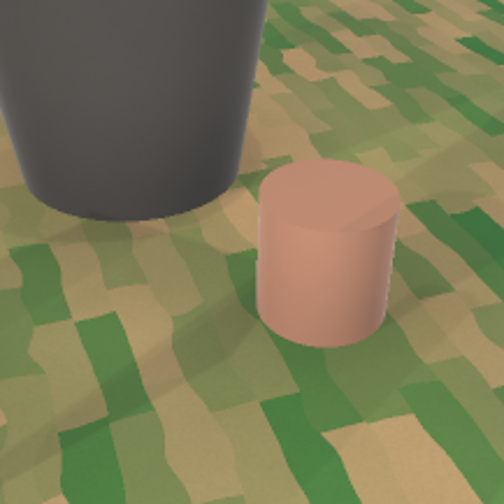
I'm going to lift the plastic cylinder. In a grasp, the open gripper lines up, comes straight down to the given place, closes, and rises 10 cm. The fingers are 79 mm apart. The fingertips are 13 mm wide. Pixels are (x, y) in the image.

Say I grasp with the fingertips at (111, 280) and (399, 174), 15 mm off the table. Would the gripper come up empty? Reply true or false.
true
